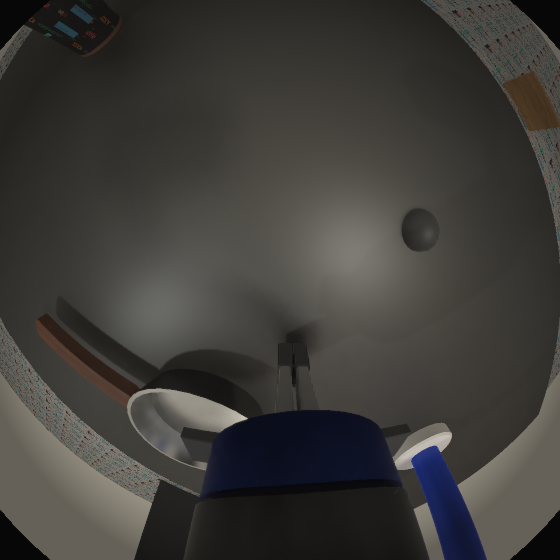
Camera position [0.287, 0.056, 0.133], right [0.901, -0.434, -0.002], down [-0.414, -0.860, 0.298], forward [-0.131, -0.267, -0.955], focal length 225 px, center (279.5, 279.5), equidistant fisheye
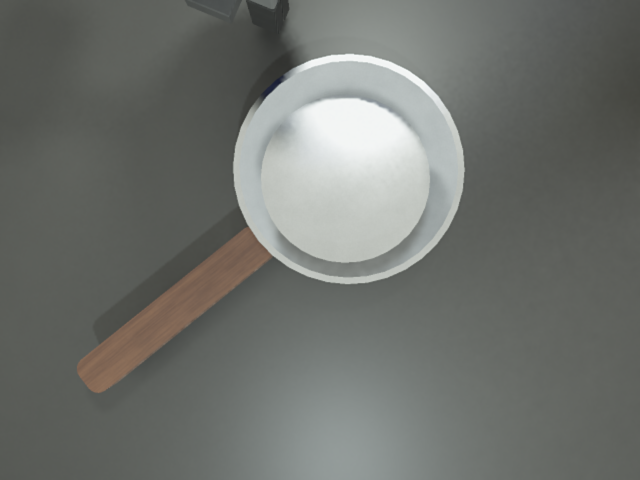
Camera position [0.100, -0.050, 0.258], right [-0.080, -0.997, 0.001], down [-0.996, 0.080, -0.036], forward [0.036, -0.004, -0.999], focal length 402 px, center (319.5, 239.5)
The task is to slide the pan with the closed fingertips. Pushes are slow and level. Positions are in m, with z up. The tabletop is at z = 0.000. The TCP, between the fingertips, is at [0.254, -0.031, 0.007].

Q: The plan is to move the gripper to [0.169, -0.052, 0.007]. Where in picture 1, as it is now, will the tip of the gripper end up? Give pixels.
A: [209, 402]

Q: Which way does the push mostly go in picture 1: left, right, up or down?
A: left

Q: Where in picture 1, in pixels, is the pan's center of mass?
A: [189, 417]

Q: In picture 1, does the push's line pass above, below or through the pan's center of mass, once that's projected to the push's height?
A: Through it

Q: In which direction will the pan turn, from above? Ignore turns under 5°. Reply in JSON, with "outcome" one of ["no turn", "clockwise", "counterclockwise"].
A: {"outcome": "no turn"}
